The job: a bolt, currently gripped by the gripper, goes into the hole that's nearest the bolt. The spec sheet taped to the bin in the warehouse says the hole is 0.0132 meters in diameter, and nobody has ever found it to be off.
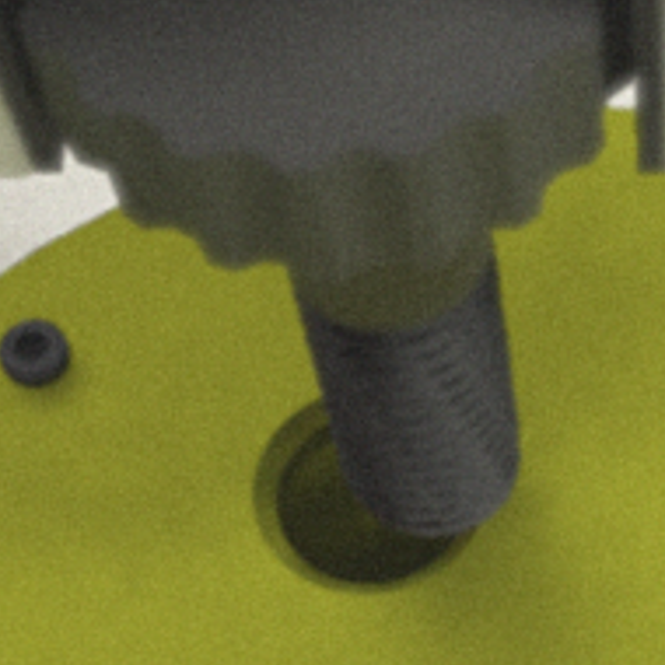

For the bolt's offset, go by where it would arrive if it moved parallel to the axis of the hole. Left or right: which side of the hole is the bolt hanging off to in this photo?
right
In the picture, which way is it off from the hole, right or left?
right
